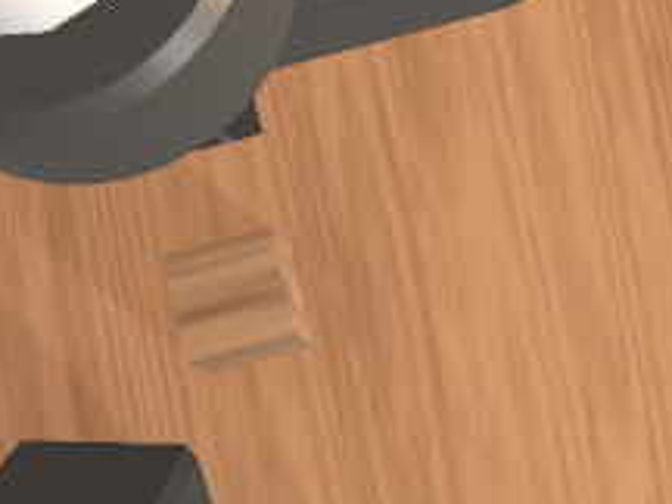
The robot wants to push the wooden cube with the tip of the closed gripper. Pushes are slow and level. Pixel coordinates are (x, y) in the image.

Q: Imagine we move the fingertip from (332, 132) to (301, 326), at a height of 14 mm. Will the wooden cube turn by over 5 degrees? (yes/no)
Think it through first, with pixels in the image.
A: In the image, it goes mostly down.
The center of mass is at (239, 302).
The push's line passes right of the center of mass.
Pushing down, right of the center of mass, turns it clockwise.
Answer: yes
